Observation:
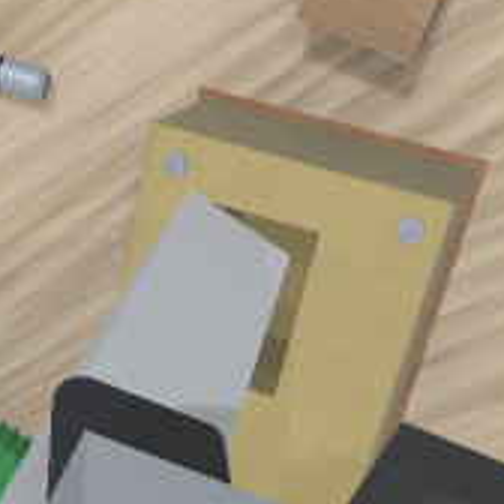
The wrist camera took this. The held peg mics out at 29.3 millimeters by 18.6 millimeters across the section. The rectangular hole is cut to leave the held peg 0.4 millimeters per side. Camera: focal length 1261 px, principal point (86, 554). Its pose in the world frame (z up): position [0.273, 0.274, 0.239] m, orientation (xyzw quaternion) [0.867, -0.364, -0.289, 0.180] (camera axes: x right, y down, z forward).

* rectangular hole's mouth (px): (243, 302)
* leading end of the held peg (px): (189, 295)
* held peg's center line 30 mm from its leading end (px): (150, 379)
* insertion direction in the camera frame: [0.35, -0.42, 0.84]
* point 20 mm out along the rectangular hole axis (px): (212, 333)
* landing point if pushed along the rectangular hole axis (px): (221, 267)
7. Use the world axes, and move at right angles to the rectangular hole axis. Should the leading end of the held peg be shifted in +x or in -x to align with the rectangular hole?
-x
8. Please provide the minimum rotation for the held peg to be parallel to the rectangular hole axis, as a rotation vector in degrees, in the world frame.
[-10, 2, 1]
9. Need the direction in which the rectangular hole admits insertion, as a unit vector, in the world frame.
[-0.11, -0.06, -0.99]
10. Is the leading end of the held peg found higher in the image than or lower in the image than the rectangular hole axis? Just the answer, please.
higher
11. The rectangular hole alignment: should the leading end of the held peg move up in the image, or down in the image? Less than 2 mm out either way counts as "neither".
down
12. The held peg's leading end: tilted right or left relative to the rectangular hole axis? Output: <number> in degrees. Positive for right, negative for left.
-6
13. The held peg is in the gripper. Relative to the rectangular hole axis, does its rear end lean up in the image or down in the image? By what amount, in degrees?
down, 8°
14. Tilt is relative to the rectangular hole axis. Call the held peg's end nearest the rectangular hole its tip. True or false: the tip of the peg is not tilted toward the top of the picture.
False
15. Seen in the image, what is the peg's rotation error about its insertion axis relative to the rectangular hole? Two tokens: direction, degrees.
clockwise 21
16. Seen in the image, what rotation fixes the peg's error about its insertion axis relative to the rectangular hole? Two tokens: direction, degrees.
anticlockwise 21
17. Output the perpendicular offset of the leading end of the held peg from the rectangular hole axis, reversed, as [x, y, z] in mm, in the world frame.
[-1.7, -6.8, 0.6]
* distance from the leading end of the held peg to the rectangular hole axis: 7 mm
